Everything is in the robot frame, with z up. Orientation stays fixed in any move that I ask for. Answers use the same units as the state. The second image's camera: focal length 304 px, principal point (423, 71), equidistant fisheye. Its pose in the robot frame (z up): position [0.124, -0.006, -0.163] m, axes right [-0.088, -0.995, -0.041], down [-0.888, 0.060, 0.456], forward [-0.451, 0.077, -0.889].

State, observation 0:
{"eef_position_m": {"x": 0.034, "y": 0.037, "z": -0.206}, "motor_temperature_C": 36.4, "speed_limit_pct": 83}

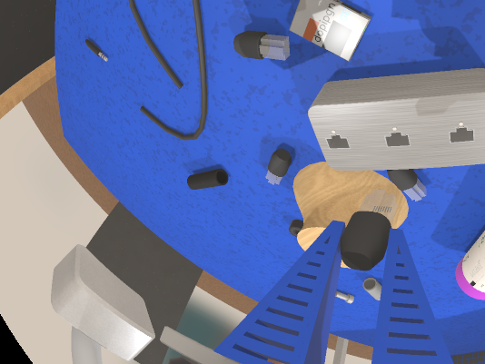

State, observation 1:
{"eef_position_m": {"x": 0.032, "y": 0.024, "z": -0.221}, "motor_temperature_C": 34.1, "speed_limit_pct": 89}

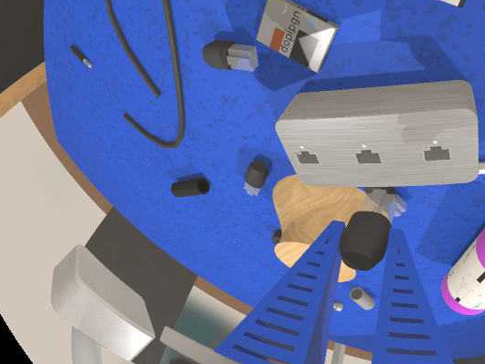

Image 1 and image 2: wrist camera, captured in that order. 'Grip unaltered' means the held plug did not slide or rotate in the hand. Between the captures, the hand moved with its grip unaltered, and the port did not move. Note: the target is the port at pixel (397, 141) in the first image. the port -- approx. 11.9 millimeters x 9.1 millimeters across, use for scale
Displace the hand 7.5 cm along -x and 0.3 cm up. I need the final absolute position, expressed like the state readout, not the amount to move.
{"x": -0.043, "y": 0.024, "z": -0.218}

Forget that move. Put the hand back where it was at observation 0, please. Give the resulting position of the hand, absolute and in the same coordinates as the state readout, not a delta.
{"x": 0.034, "y": 0.037, "z": -0.206}

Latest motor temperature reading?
34.1 C
